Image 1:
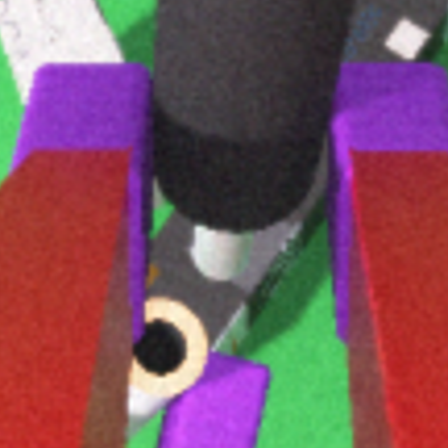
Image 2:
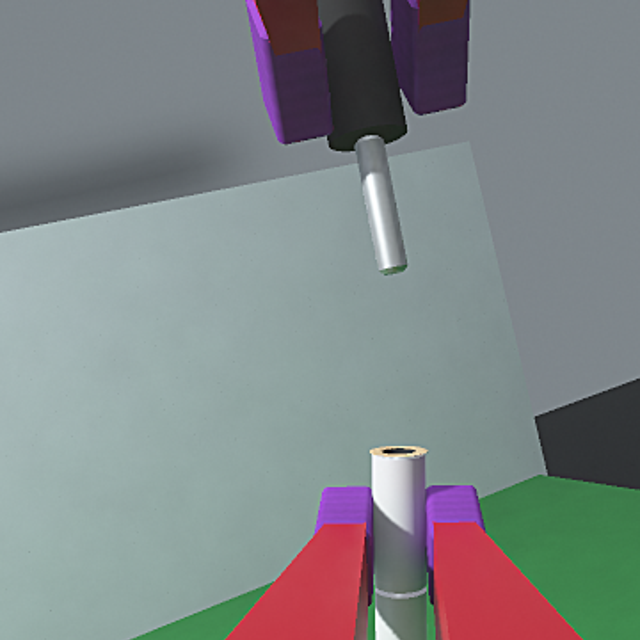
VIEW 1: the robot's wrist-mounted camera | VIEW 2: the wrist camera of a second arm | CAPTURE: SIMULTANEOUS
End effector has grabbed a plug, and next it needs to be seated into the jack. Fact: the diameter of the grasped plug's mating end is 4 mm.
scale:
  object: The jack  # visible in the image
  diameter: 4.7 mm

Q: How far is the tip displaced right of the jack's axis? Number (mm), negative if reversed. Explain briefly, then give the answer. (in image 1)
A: Tip at (221, 256), jack at (159, 347)
Gap along the axis ≈ 24.1 mm
Pushed straight in, it lands at (160, 328)
Its miss has a component of 0.9 px right
Scale that way ≈ 11.94 px/mm
Offset = 0.9 / 11.94 = 0.1 mm
Final answer: +0.1
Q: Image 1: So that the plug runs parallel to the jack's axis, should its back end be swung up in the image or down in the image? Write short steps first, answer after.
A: Tip at (221, 256)
30 mm back along its center line: (245, 69)
If it were straight, that would be at (328, 127)
The difference has a component of 55.0 px up in the image
At about 16.57 px/mm, that's 55.0 / 16.57 = 3.3 mm
Its back end leans asin(3.3 / 30) = 6° that way, so its tip points down in the image
Final answer: Down
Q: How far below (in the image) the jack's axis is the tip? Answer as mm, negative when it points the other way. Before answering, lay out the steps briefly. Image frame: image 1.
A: Tip at (221, 256), jack at (159, 347)
Gap along the axis ≈ 24.1 mm
Pushed straight in, it lands at (160, 328)
Its miss has a component of 18.6 px up in the image
Scale that way ≈ 12.2 px/mm
Offset = 18.6 / 12.2 = 1.5 mm
Final answer: -1.5
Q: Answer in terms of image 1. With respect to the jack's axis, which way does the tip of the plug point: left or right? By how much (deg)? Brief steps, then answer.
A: Tip at (221, 256)
30 mm back along its center line: (245, 69)
If it were straight, that would be at (328, 127)
The difference has a component of 80.1 px left
At about 16.86 px/mm, that's 80.1 / 16.86 = 4.8 mm
Its back end leans asin(4.8 / 30) = 9° that way, so its tip points right
Final answer: Right, 9 degrees
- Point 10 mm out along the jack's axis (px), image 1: (182, 320)
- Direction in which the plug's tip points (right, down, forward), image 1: [-0.05, 0.50, 0.87]
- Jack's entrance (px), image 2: (398, 451)
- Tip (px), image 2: (394, 272)
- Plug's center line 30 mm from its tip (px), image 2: (350, 47)
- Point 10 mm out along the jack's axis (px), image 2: (397, 378)
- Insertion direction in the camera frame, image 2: [0.02, 0.99, 0.15]
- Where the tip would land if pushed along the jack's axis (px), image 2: (397, 449)
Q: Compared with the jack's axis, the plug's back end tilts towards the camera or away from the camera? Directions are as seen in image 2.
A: Away
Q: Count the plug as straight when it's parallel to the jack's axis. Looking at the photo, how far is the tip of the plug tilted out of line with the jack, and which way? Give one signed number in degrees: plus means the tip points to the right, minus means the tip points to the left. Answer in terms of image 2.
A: 10°
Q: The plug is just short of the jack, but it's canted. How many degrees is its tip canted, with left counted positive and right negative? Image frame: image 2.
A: -10°
